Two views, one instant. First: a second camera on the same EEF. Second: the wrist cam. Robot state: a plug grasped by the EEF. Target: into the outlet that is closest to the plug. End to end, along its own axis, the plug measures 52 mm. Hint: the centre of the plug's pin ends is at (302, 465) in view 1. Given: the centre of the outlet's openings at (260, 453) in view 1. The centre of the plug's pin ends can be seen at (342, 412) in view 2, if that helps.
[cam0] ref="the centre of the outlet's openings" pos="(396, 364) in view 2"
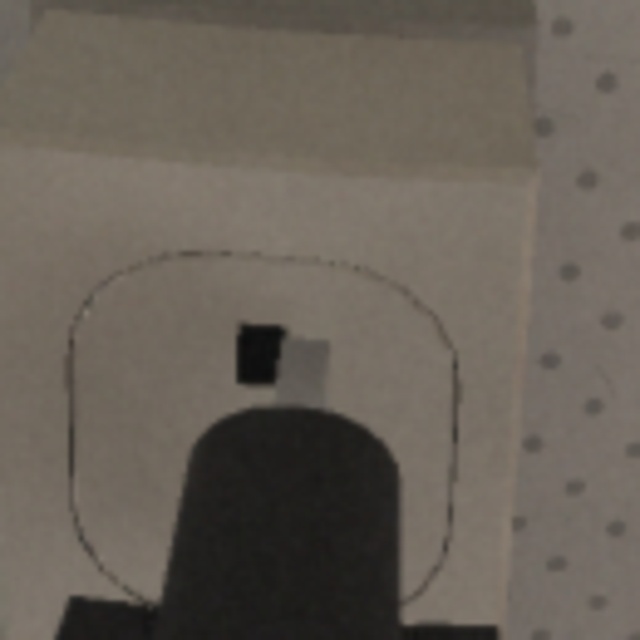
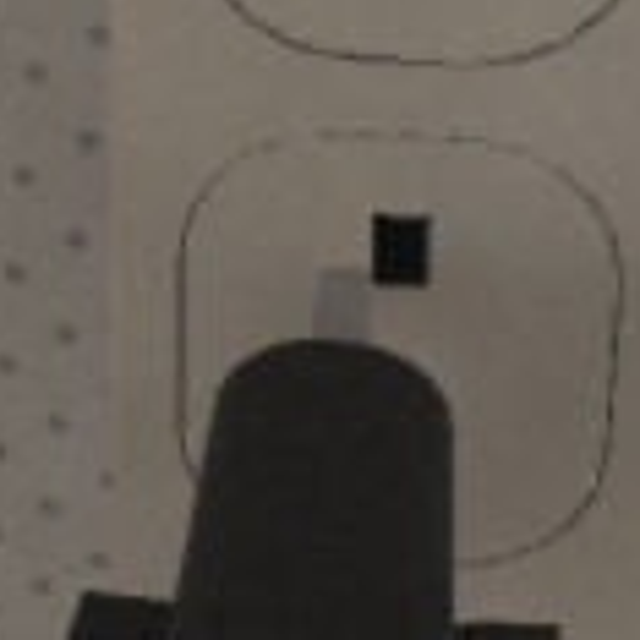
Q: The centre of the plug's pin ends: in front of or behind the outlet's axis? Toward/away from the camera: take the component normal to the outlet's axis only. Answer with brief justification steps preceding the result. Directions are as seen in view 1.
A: View 1: leading end at (302, 465), outlet at (260, 453)
View 2: leading end at (342, 412), outlet at (396, 364)
Let g be the gap along the axis, d the offset away from view 1's camera, and s the offset to the right in view 1
s ≈ 3.8 mm
In view 1 it looks 0.6 mm out along the axis: 0.57 g + 0.82 d - 0.02 s = 0.6
In view 2 it looks 4.3 mm out along the axis: 0.53 g - 0.84 d - 0.05 s = 4.3
Solving: g = 4.7 mm, d = -2.4 mm
So: in front
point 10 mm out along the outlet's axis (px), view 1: (252, 513)
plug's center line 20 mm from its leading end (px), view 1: (290, 597)
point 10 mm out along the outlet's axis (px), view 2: (392, 430)
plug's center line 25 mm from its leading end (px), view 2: (324, 598)
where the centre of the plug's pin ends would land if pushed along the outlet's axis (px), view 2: (345, 382)
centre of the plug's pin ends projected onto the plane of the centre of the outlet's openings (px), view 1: (305, 438)
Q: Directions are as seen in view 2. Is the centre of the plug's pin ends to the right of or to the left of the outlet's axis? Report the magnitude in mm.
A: left, 3.9 mm
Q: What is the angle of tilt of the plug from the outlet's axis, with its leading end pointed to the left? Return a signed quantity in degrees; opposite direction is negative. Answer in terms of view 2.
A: 0
